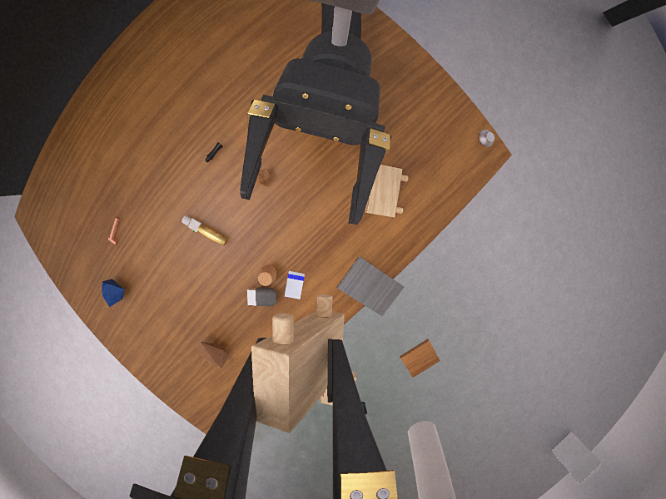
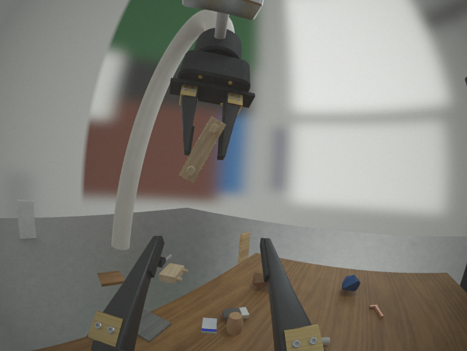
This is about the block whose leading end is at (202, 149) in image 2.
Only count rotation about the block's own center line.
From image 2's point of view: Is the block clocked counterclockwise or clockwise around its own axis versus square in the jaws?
Clockwise

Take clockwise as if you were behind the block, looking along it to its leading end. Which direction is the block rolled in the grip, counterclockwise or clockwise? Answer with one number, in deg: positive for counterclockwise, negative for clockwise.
21

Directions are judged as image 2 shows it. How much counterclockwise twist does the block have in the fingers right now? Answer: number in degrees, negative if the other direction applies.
-21

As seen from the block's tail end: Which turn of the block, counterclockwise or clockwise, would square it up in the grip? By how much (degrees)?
Clockwise, 21 degrees
